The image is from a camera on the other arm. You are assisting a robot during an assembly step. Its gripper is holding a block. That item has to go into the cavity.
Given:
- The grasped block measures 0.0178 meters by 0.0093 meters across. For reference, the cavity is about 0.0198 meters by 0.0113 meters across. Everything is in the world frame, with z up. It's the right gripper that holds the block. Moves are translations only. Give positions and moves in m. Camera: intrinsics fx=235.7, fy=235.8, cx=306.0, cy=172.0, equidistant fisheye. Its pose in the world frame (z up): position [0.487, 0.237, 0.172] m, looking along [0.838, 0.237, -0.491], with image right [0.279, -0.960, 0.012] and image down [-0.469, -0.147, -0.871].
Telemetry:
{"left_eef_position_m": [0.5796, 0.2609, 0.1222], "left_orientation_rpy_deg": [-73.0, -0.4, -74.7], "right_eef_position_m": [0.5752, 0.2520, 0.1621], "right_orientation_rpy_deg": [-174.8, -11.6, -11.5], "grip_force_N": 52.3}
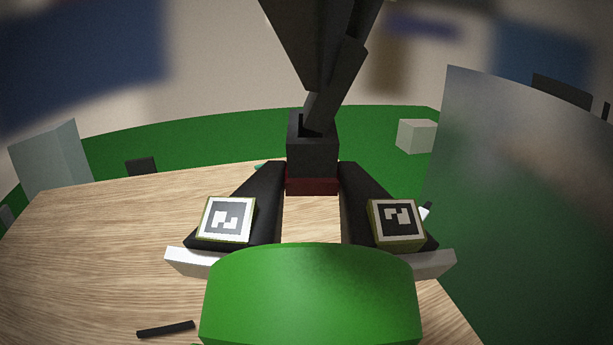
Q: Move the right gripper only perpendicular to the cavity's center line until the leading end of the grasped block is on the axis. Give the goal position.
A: [0.5755, 0.2526, 0.1622]
